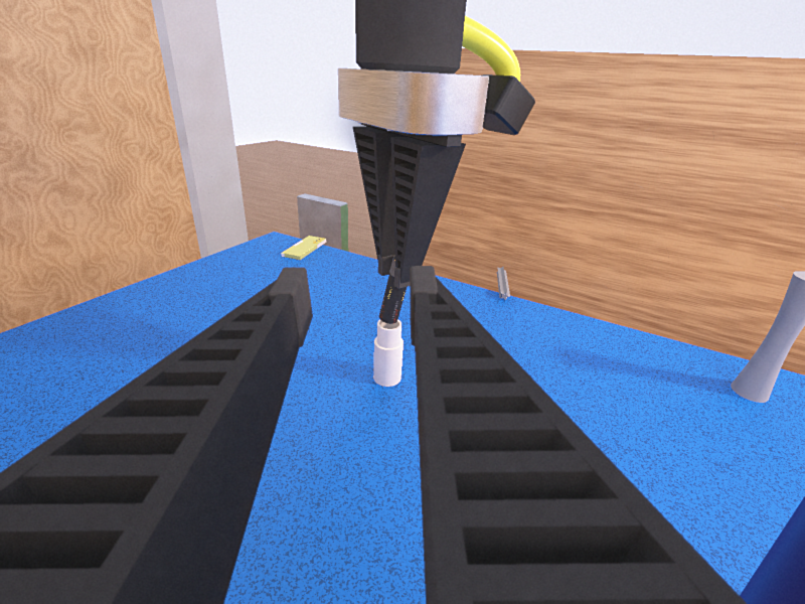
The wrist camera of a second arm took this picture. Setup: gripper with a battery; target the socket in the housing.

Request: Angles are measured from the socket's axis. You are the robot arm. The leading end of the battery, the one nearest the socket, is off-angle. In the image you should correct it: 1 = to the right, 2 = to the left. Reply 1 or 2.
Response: 1
